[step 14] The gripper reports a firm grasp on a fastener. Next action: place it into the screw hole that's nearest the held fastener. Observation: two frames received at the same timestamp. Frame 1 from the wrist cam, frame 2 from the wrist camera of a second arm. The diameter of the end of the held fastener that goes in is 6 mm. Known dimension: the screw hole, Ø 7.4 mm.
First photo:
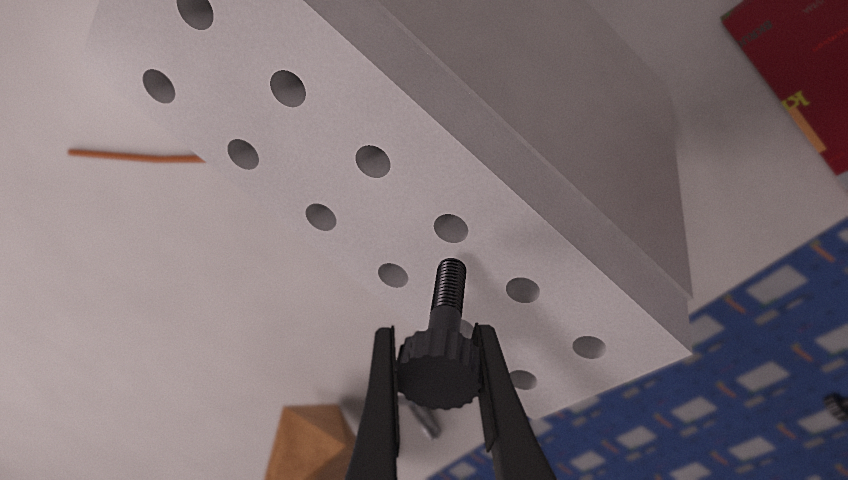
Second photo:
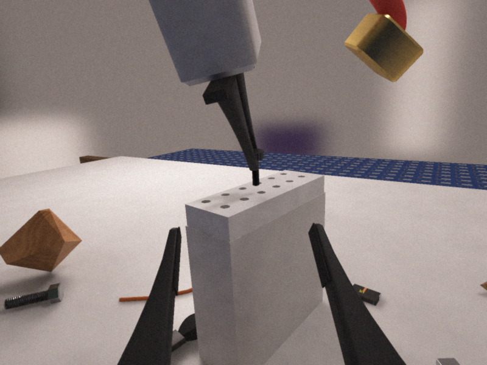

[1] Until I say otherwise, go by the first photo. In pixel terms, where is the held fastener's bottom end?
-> x=452, y=268

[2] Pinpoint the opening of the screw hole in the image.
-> x=450, y=228

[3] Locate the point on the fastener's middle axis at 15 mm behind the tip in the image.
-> x=444, y=322

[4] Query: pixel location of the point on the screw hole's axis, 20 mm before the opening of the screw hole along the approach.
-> x=424, y=292

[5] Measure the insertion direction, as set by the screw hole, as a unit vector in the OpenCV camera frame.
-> [0.28, -0.60, 0.75]

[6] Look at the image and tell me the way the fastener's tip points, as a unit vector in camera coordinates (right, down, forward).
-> [0.12, -0.62, 0.78]

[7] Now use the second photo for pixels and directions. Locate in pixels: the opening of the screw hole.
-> x=261, y=192

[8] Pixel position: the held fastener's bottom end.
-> x=256, y=184

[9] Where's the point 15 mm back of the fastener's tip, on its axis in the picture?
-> x=255, y=167

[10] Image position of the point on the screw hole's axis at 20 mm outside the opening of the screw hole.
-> x=260, y=168

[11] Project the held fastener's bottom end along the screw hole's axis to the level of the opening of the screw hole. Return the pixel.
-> x=256, y=193

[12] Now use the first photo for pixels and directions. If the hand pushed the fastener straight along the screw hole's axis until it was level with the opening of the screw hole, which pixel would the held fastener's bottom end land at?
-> x=460, y=246

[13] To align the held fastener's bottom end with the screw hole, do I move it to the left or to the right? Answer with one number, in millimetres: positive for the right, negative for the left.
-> -3.2

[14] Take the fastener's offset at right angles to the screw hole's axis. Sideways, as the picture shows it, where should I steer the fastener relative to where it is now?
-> Further left

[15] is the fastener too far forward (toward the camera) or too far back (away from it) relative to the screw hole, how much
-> too far back, 3.4 mm

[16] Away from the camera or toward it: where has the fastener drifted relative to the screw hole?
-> Away from it
